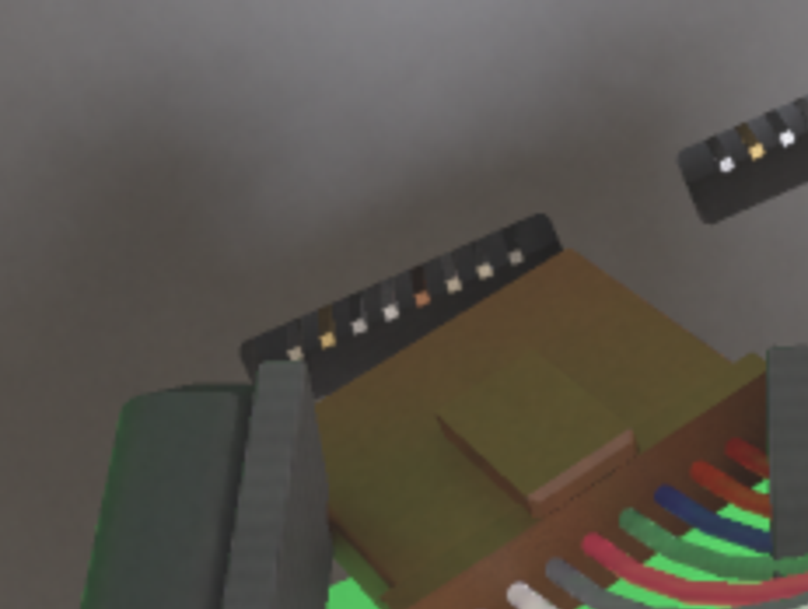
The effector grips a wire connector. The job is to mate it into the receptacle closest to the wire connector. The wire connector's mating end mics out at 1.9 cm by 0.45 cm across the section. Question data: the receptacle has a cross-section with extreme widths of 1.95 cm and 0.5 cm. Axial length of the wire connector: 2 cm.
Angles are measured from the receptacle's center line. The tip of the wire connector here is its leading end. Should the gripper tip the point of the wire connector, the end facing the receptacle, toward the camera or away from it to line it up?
Away from it
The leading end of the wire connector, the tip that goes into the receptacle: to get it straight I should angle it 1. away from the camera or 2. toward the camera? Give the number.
1
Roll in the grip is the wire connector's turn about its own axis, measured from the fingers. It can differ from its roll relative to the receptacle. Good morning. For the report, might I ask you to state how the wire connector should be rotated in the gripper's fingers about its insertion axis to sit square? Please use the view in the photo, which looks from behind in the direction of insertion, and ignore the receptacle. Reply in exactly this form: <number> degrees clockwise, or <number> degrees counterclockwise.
19.3 degrees clockwise
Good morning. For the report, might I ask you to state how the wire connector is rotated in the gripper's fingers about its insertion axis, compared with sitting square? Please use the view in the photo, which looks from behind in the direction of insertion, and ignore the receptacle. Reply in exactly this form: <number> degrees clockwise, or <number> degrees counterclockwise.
19.3 degrees counterclockwise
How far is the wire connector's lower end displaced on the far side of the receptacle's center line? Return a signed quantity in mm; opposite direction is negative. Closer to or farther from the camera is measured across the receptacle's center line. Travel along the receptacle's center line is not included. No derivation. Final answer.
-3.3
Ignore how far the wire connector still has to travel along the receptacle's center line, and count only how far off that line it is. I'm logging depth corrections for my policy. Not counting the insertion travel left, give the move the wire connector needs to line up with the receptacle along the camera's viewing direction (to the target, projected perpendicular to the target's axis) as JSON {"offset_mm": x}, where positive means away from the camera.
{"offset_mm": 3.3}
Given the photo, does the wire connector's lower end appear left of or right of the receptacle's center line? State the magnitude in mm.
0.7 mm right
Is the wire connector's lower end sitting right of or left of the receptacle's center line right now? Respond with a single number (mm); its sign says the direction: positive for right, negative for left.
+0.7
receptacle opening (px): (408, 314)
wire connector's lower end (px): (432, 373)
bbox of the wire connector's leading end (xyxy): [255, 243, 597, 509]
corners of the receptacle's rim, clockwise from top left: (235, 345), (546, 209), (577, 284), (268, 421)
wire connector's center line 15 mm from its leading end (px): (559, 486)
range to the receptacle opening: 16.2 cm
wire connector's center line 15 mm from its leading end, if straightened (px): (454, 495)
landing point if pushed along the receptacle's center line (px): (411, 258)
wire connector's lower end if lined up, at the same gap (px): (428, 435)
